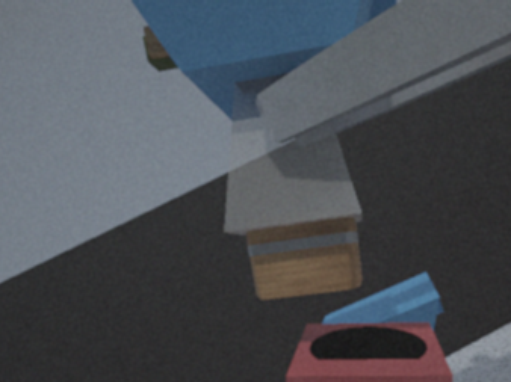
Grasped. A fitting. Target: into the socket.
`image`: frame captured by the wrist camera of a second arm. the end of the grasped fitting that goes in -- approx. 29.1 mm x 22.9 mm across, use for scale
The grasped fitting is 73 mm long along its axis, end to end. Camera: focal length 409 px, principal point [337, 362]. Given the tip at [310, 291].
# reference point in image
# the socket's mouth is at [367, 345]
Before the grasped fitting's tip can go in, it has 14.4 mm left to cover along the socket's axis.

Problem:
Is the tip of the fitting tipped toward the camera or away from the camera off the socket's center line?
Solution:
toward
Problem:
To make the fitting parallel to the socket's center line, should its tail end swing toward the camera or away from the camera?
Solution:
toward
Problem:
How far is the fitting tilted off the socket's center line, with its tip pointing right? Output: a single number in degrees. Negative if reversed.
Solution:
5
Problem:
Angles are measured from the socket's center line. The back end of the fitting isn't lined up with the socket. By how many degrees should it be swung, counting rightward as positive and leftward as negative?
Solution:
+5°
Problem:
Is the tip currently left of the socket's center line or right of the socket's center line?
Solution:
left
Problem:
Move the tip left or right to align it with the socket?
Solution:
right
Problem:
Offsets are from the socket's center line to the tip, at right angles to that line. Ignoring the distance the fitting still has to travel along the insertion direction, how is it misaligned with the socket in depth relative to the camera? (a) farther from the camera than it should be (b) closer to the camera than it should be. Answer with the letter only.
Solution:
a
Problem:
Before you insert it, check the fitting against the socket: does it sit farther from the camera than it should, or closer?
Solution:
Farther
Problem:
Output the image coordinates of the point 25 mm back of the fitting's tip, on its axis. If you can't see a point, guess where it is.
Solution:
[296, 195]
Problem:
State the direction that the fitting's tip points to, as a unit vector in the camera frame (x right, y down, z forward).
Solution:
[0.13, 0.96, 0.25]
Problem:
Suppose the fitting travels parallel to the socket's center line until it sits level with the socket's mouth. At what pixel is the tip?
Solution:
[313, 340]
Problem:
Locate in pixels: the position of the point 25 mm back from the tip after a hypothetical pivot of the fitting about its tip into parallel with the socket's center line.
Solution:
[304, 194]
